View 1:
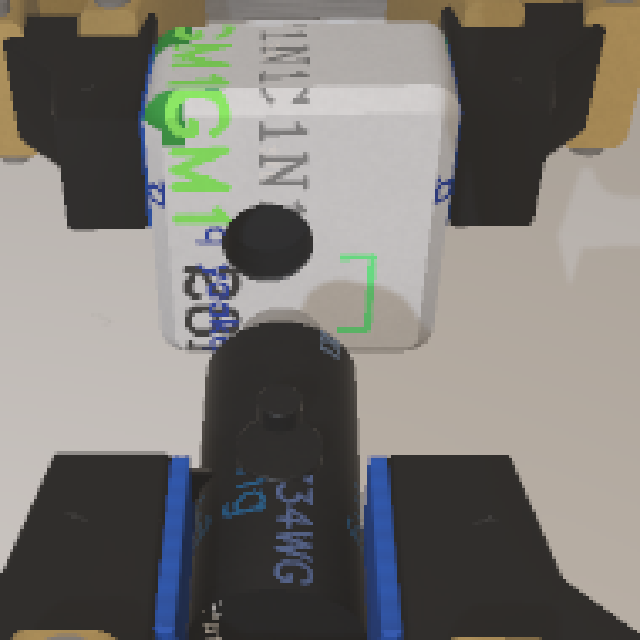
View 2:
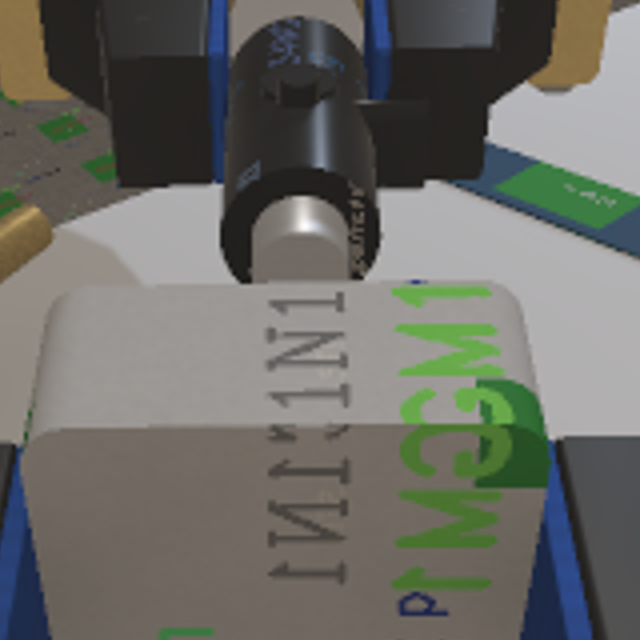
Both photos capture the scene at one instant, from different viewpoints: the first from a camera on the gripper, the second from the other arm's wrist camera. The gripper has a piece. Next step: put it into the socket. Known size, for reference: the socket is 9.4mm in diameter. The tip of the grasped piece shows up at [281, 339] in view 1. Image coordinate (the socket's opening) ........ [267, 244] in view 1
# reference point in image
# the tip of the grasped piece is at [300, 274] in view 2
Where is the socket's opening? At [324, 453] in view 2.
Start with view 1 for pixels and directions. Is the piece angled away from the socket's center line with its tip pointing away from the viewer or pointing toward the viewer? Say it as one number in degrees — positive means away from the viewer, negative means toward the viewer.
-3

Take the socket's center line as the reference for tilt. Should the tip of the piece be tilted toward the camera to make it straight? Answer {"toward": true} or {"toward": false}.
{"toward": false}

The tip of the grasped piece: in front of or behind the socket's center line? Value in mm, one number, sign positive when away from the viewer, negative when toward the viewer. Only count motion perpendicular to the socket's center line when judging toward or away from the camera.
-2

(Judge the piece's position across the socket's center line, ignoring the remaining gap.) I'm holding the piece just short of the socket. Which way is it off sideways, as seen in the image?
Right.

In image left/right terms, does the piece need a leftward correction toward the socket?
Yes
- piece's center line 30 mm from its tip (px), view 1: [277, 589]
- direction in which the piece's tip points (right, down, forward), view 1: [0.06, -0.75, 0.65]
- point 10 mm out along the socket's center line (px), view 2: [321, 368]
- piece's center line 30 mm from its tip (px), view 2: [297, 107]
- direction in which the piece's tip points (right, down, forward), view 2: [-0.05, 0.68, -0.73]
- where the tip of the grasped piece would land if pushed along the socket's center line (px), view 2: [304, 430]
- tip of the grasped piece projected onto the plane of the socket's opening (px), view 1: [282, 225]

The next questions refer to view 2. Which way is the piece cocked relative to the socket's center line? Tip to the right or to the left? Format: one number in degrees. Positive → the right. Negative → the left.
0
